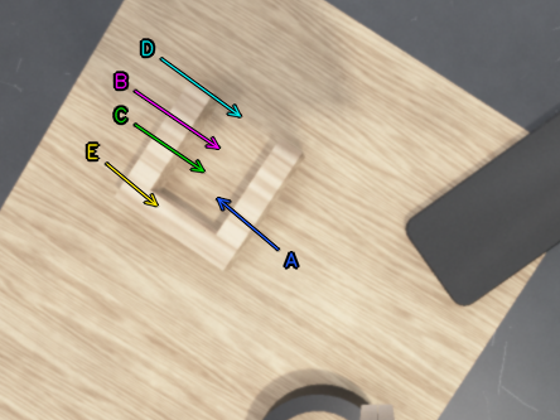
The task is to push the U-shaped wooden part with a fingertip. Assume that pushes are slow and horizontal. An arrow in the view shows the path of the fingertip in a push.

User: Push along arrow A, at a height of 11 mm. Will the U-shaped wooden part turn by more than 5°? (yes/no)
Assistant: no
